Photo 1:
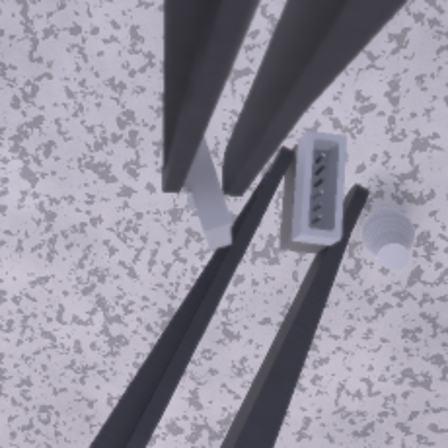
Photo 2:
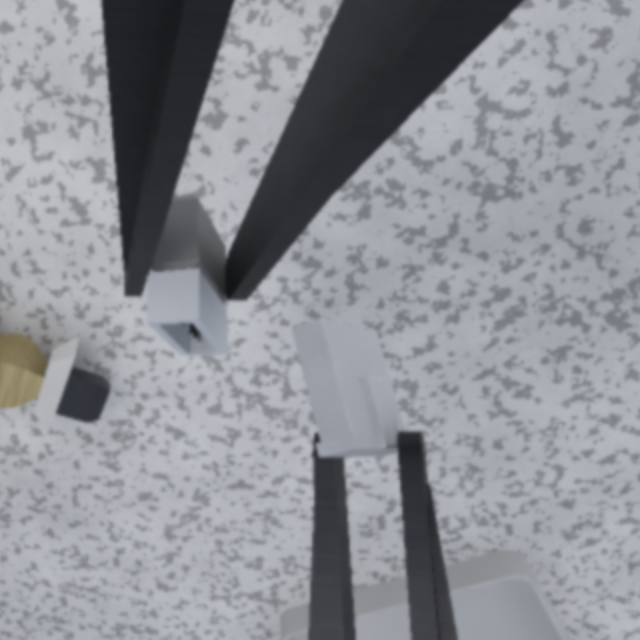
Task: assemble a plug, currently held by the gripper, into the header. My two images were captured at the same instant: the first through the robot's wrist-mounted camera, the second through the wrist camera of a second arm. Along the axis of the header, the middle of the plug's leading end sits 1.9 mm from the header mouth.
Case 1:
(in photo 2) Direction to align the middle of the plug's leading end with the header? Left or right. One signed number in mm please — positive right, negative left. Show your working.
Leading end at [335, 328], header at [189, 339]
Gap along the axis ≈ 1.9 mm
Pushed straight in, it lands at [334, 317]
Its miss has a component of 145.2 px right
Scale that way ≈ 5.81 px/mm
Offset = 145.2 / 5.81 = 25.0 mm
=> -25.0

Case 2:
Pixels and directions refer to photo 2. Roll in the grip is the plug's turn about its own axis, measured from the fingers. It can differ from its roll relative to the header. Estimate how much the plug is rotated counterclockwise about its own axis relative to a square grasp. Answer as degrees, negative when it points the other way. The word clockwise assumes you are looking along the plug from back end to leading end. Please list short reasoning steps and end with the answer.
Across its leading end, its midline runs from [320, 333] to [350, 323]
Square in the fingers, that would run from [318, 332] to [352, 323]
So it's rolled about 17° counterclockwise
=> 17

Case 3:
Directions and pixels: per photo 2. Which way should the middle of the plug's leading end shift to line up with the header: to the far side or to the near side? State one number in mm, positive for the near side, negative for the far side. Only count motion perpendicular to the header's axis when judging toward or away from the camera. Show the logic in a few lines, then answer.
Photo 2: leading end at [335, 328], header at [189, 339]
Photo 1: leading end at [207, 204], header at [323, 184]
Let g be the gap along the axis, d the offset away from photo 2's camera, and s the offset to the right in photo 2
s ≈ 25.0 mm
In photo 2 it looks -1.9 mm out along the axis: 0.97 g + 0.26 d - 0.02 s = -1.9
In photo 1 it looks -22.2 mm out along the axis: 0.35 g + 0.78 d - 0.53 s = -22.2
Solving: g = 1.9 mm, d = -12.3 mm
=> -12.3

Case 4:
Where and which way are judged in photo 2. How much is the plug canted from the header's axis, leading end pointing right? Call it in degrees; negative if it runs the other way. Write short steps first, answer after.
Leading end at [335, 328]
20 mm back along its center line: [368, 449]
If it were straight, that would be at [343, 450]
The difference has a component of 25.6 px right
At about 6.67 px/mm, that's 25.6 / 6.67 = 3.8 mm
Its back end leans asin(3.8 / 20) = 11° that way, so its leading end points left
=> -11

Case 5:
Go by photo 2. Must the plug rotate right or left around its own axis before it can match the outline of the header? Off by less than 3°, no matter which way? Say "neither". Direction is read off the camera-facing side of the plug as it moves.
Right
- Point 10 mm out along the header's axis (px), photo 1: [336, 173]
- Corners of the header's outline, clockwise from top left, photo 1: [313, 138], [339, 141], [334, 231], [307, 228]
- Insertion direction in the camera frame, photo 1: [-0.02, 0.24, 0.97]
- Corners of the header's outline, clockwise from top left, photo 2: [158, 324], [192, 322], [218, 352], [187, 354]
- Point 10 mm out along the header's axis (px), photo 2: [190, 392]
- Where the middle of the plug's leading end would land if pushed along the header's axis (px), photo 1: [206, 205]

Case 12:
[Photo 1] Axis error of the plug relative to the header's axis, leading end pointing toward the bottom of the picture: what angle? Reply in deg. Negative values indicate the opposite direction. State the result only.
4
